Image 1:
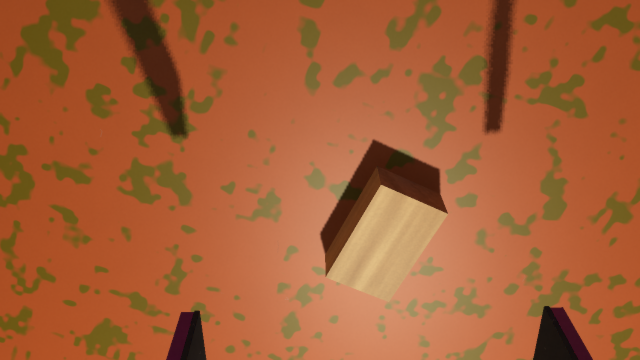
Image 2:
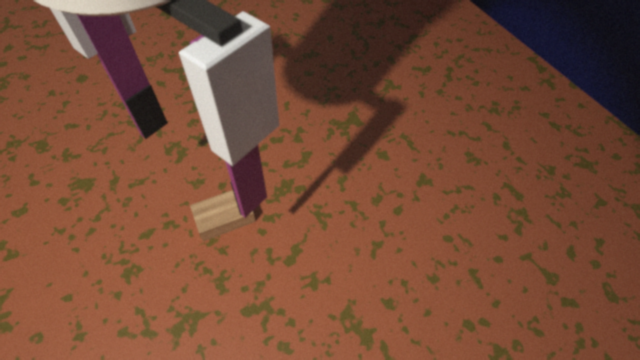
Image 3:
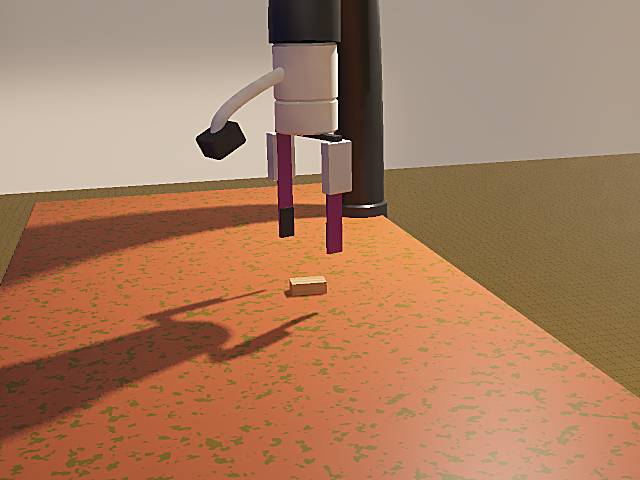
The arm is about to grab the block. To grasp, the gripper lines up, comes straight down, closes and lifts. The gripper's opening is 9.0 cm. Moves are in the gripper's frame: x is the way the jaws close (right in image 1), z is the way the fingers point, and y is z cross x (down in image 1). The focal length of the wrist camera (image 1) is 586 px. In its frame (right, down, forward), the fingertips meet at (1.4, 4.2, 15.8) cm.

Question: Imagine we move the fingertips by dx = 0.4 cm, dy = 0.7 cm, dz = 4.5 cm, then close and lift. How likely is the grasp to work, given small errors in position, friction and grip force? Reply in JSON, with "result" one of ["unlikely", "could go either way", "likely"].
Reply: {"result": "could go either way"}

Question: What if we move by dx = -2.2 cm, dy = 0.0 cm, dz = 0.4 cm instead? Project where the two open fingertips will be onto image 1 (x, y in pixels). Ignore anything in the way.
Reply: (127, 327) and (453, 323)
